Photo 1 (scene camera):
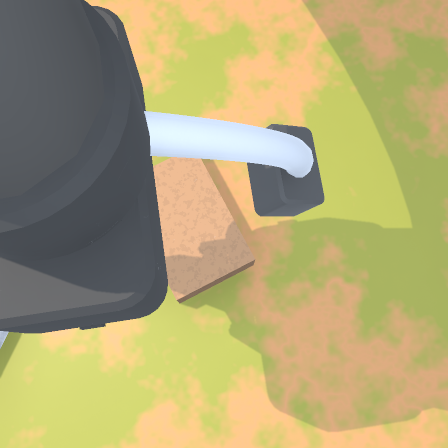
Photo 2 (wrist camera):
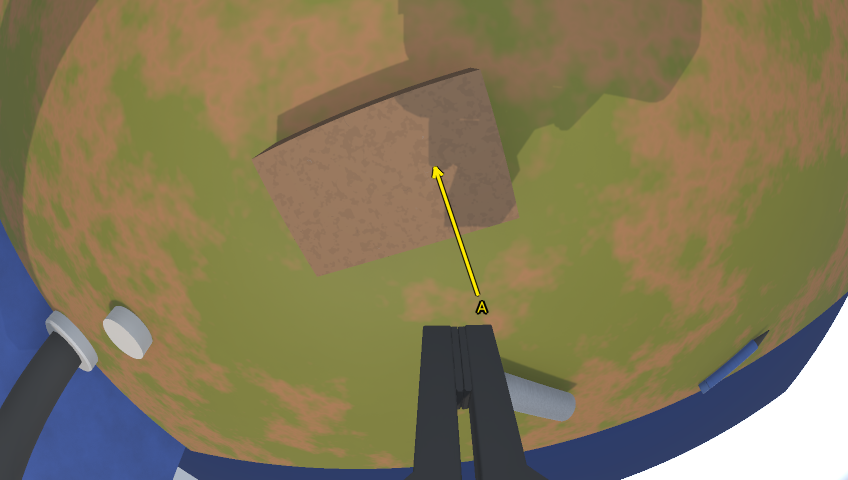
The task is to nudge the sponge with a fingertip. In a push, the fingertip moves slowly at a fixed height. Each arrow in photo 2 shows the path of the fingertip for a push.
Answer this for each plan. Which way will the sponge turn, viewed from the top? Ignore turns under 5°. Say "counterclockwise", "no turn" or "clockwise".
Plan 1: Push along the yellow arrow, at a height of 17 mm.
counterclockwise
